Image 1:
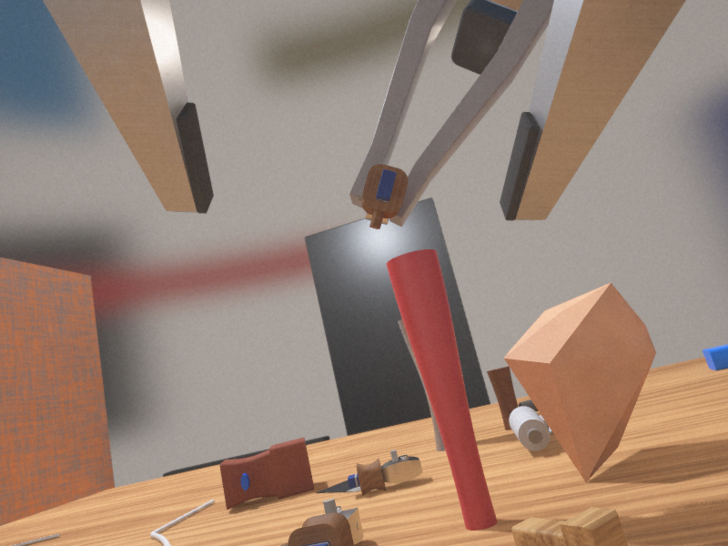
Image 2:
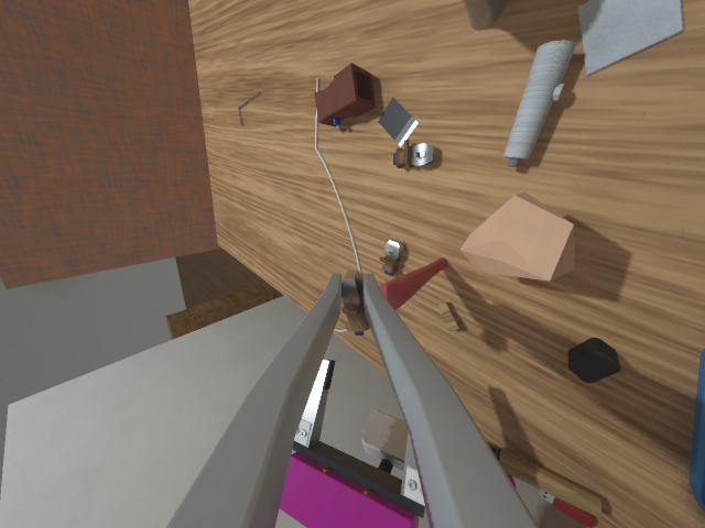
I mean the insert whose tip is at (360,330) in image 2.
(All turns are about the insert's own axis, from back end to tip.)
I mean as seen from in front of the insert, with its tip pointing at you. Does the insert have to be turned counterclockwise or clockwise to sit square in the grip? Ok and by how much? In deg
13° clockwise
